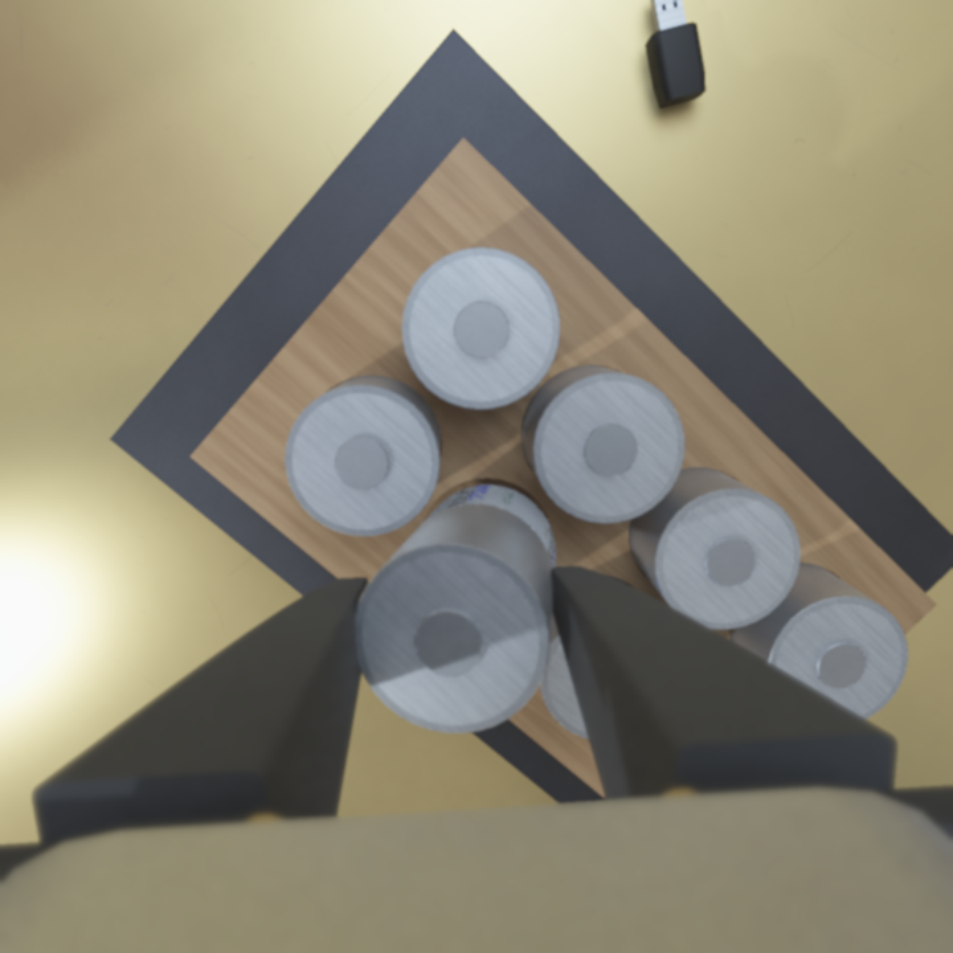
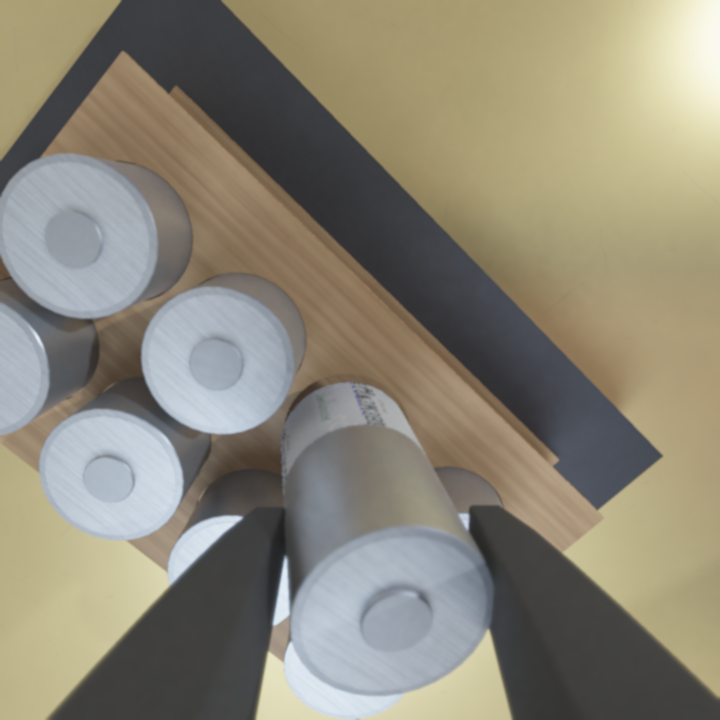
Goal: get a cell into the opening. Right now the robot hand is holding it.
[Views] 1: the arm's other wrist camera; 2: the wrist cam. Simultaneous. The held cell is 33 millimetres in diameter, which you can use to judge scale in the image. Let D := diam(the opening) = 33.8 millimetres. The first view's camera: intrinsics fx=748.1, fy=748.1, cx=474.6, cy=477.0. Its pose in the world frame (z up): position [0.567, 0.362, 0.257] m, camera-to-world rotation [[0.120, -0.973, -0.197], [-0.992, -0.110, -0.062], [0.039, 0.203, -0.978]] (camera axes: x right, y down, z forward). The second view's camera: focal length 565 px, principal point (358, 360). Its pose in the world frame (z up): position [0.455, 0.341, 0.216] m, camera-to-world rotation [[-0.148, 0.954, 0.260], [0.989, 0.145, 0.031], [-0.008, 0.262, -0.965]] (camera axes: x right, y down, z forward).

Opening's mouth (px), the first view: (486, 543)
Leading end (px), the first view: (488, 551)
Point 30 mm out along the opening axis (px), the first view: (493, 584)
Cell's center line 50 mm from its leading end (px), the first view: (459, 618)
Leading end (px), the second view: (345, 441)
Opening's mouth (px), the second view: (346, 434)
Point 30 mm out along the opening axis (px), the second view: (342, 488)
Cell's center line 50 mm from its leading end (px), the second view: (382, 570)
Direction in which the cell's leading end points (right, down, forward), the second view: [-0.15, -0.32, 0.94]
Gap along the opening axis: 5.6 mm
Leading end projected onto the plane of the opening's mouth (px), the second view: (345, 433)
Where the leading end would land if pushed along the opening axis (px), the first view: (487, 544)
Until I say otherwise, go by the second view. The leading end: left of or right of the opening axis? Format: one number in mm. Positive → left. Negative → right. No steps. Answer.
0.3
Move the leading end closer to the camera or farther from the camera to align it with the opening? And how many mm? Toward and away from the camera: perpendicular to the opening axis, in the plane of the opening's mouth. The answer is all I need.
Farther, 0.2 mm
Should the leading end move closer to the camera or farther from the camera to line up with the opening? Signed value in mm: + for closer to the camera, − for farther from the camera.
-0.2
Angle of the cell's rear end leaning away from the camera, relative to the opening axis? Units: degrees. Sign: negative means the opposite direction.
3
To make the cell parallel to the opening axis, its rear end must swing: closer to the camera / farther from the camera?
Closer
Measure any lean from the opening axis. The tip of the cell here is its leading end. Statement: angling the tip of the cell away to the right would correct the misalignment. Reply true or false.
true
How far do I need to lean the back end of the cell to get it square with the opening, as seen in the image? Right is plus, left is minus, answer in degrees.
-9°
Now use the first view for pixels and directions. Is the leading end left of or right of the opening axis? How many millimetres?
Right, 0.2 mm
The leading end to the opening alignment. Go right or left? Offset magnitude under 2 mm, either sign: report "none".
none
